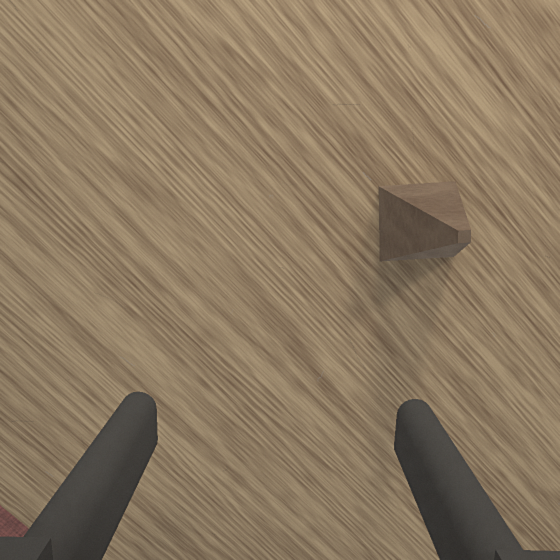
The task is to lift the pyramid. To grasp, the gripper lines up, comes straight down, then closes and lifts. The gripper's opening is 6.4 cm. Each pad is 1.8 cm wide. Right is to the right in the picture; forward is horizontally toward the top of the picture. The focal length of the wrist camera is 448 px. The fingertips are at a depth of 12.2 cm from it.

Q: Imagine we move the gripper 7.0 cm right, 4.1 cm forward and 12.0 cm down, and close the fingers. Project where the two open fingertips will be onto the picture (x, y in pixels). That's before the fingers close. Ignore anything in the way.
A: (354, 226) and (479, 229)

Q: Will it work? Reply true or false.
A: true

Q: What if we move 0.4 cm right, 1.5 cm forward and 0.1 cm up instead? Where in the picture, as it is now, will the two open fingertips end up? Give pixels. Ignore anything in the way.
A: (171, 372) and (414, 378)

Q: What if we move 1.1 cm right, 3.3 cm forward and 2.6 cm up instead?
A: (170, 341) and (492, 349)

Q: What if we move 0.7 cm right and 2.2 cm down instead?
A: (200, 384) and (400, 389)
